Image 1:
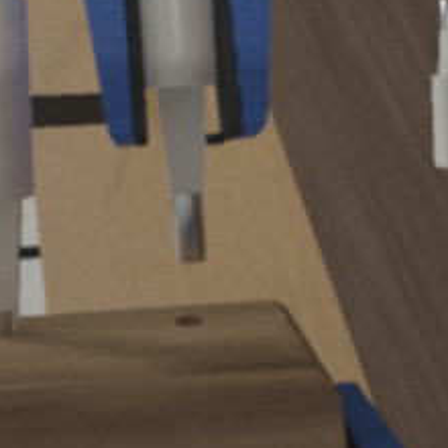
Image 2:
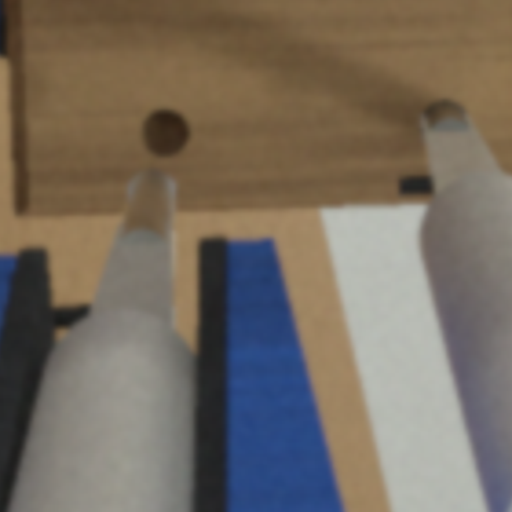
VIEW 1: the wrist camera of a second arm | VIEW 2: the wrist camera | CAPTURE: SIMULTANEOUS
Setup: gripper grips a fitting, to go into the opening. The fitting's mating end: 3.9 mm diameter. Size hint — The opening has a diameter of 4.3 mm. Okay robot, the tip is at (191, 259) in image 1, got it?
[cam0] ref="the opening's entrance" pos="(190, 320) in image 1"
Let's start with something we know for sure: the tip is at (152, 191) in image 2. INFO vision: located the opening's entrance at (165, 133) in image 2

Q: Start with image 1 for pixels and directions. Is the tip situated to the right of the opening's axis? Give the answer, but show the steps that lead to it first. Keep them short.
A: Tip at (191, 259), opening at (190, 320)
Gap along the axis ≈ 7.3 mm
Pushed straight in, it lands at (195, 317)
Its miss has a component of 4.8 px to the right
Scale that way ≈ 7.75 px/mm
Offset = 4.8 / 7.75 = 0.6 mm
Answer: yes

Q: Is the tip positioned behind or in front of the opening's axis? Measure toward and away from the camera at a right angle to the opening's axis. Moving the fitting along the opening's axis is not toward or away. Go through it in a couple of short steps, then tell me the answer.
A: Image 1: tip at (191, 259), opening at (190, 320)
Image 2: tip at (152, 191), opening at (165, 133)
Let g be the gap along the axis, d the offset away from image 1's camera, and s the offset to the right in image 1
s ≈ 0.6 mm
In image 1 it looks 7.3 mm out along the axis: 0.95 g + 0.31 d = 7.3
In image 2 it looks 4.4 mm out along the axis: 0.45 g + 0.88 d + 0.1 s = 4.4
Solving: g = 7.3 mm, d = 1.2 mm
Answer: behind
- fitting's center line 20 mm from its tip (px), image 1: (182, 106)
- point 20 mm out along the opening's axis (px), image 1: (179, 162)
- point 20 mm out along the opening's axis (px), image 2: (148, 276)
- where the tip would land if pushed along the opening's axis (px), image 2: (157, 145)

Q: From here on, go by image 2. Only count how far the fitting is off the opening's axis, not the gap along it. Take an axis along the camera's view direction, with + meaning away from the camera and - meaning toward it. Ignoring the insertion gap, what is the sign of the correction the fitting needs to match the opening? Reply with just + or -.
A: -

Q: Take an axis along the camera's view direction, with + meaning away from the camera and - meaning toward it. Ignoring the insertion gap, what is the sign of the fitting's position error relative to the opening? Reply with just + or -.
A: +
